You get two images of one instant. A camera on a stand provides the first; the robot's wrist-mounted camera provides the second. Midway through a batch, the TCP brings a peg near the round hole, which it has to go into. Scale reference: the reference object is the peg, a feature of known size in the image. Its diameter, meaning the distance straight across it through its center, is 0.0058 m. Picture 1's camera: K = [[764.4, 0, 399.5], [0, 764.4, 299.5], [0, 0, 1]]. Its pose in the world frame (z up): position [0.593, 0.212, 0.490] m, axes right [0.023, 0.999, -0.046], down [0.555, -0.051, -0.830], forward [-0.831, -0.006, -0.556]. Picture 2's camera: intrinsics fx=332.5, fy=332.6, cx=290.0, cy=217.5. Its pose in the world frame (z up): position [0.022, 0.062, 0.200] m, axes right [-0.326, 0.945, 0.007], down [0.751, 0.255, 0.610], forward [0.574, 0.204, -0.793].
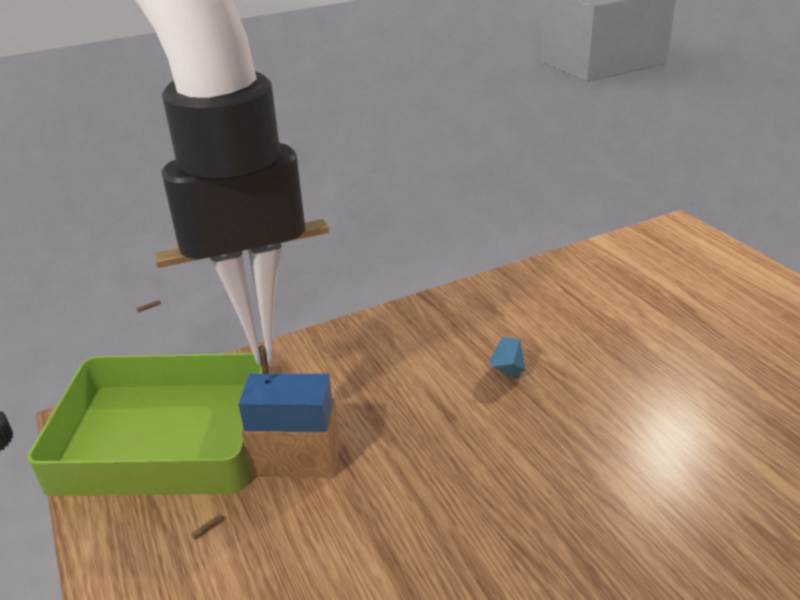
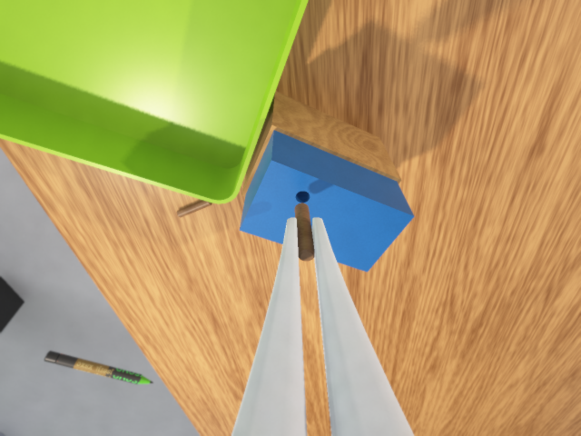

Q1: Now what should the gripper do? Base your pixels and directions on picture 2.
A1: Shift the peg 0.8 mm right and 0.5 mm farther from the camera. Then guide it straight in.
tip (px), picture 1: (265, 373)
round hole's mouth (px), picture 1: (268, 381)
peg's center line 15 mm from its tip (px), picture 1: (263, 359)
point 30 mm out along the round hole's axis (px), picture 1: (263, 353)
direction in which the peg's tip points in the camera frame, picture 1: [0.01, 0.83, 0.56]
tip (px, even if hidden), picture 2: (301, 207)
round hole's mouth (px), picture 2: (302, 197)
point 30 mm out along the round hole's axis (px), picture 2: (305, 244)
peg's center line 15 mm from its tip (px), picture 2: (304, 231)
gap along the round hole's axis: 8.5 mm
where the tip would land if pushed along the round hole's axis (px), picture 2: (300, 196)
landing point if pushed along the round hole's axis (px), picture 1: (267, 381)
